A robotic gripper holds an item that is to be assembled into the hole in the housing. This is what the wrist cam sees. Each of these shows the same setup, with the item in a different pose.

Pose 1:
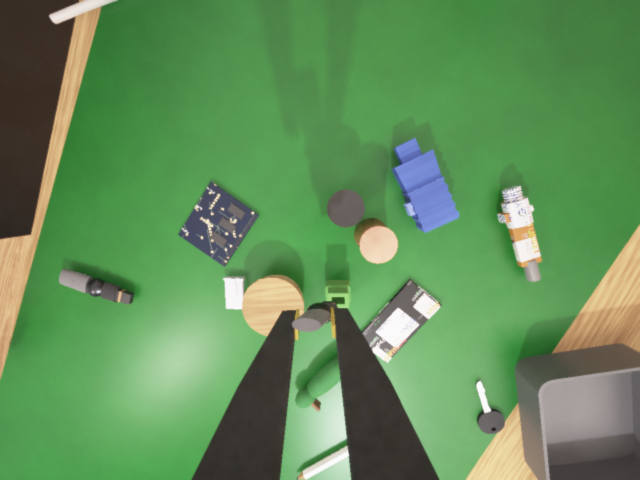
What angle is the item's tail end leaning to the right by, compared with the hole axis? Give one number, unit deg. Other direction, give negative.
-9

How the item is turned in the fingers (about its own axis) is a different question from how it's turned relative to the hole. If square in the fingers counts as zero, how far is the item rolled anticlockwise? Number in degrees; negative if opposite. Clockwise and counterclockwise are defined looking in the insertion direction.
-2

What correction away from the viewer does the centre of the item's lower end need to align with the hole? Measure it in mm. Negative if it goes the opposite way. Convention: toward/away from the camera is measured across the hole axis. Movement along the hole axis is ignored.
4.9

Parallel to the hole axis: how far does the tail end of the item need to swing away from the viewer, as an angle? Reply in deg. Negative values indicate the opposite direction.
13

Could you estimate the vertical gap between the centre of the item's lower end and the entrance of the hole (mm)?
20.7

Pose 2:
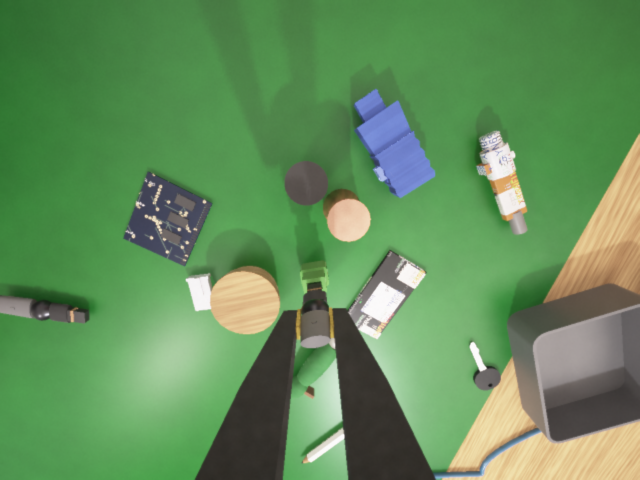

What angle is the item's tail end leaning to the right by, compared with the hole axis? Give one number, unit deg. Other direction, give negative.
0

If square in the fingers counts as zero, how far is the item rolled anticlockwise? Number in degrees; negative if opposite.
7

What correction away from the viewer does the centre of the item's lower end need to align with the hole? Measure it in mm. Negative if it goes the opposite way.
-0.1

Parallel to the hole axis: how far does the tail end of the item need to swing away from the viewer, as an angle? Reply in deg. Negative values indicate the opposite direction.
0

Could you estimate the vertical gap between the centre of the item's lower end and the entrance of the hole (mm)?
0.9
